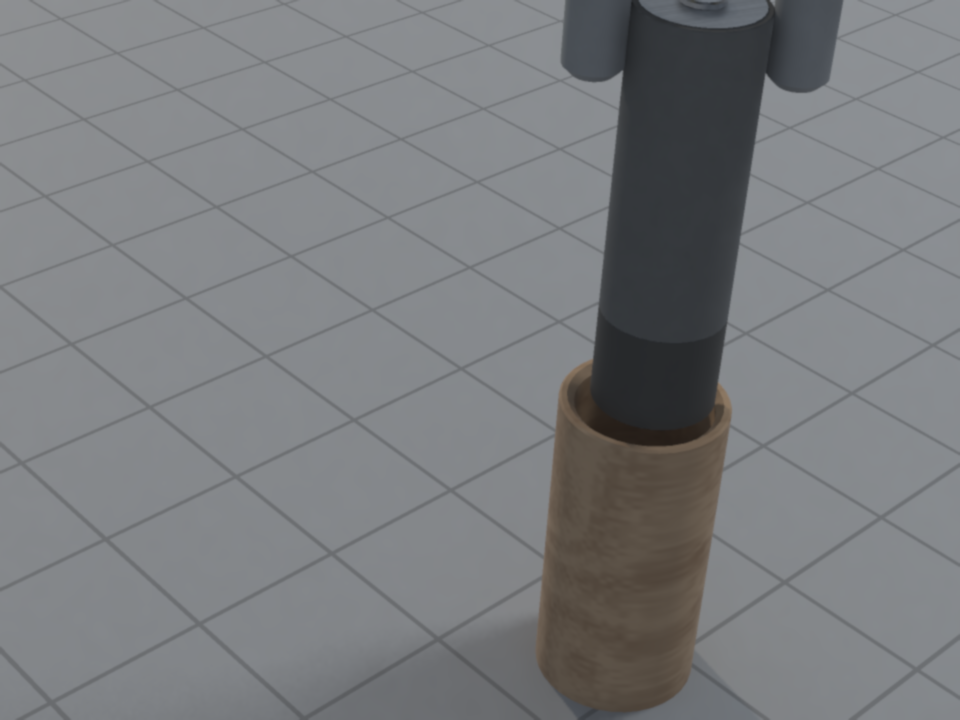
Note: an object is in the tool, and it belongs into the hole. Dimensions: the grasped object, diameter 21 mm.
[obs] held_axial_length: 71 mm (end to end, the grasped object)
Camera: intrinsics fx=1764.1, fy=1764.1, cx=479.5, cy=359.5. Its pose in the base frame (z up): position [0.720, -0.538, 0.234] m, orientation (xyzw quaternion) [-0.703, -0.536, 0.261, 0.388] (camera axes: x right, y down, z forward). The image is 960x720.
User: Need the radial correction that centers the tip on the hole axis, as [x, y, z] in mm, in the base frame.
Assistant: [-0.8, -0.8, 0.0]
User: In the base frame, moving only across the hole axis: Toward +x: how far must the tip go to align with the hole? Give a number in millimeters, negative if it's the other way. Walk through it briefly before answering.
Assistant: Move to the right ≈ -1.0 mm, along [0.43, 0.90, 0.00]
Move away from the viewer ≈ 0.4 mm, along [-0.90, 0.43, 0.00]
x: -1.0 × 0.43 + 0.4 × -0.9 = -0.8 mm
So: -0.8
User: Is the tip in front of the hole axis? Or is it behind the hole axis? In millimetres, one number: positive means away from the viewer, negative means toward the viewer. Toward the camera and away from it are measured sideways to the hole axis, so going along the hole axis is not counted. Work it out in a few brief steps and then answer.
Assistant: Tip at (652, 394), hole at (645, 399)
Gap along the axis ≈ 1.4 mm
Pushed straight in, it lands at (651, 401)
Its miss has a component of 1.3 px toward the viewer
Scale that way ≈ 3.42 px/mm
Offset = 1.3 / 3.42 = 0.4 mm
So: -0.4
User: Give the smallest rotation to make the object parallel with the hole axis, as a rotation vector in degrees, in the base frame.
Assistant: [0, 0, 0]
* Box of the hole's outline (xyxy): [574, 359, 716, 441]
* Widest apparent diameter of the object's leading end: 126 px
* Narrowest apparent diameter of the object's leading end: 71 px
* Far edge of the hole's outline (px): (650, 360)
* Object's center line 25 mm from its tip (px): (668, 266)
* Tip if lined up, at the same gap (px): (646, 392)
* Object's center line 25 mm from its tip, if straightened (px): (668, 266)
